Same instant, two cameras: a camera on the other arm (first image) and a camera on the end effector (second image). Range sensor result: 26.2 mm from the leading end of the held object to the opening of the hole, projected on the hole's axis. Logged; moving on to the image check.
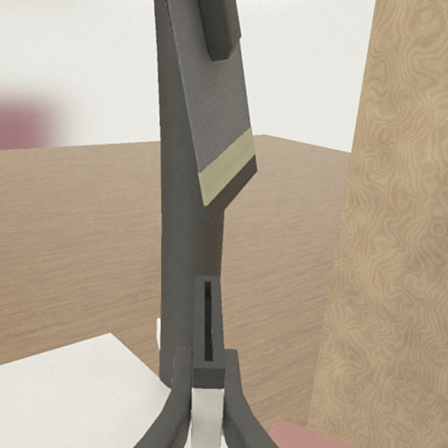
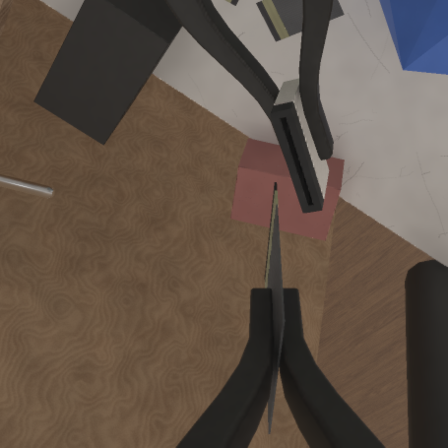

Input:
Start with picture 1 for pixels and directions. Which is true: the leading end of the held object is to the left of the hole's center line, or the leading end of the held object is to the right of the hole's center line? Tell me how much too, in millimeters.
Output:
Right, 4.3 mm
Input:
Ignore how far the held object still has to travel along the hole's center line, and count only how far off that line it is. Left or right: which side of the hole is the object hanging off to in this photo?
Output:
right
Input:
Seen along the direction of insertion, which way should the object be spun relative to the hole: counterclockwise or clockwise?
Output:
It should be spun counterclockwise.
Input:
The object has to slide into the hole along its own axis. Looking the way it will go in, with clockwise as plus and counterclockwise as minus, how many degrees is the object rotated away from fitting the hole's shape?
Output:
+22°
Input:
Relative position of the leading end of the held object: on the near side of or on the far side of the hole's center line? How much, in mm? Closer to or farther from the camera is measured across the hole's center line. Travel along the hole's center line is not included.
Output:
Far side, 4.1 mm
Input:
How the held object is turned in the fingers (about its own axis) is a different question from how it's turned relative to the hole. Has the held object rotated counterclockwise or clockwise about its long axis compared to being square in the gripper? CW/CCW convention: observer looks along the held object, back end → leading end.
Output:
Clockwise
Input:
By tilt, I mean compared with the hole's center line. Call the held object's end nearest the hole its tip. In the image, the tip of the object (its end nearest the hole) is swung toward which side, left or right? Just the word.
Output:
right
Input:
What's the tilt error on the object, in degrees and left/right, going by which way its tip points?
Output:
11° right
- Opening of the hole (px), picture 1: (208, 315)
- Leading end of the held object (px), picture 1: (235, 195)
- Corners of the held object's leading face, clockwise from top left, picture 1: (254, 172), (256, 172), (212, 224), (208, 224)
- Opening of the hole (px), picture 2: (297, 163)
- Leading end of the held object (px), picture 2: (270, 230)
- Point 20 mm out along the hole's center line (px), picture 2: (286, 201)
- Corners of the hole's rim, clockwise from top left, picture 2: (279, 118), (285, 117), (313, 205), (308, 206)
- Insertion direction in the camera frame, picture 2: [0.18, -0.48, 0.86]
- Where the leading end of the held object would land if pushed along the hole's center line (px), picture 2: (285, 177)
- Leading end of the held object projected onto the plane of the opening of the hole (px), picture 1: (228, 306)
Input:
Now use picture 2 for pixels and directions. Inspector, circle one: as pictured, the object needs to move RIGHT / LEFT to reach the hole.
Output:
Right
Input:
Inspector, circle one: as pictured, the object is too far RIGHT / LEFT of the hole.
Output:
Left
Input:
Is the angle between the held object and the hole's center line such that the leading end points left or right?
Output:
Left
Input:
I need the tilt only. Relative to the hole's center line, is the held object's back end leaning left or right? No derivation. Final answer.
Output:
Right
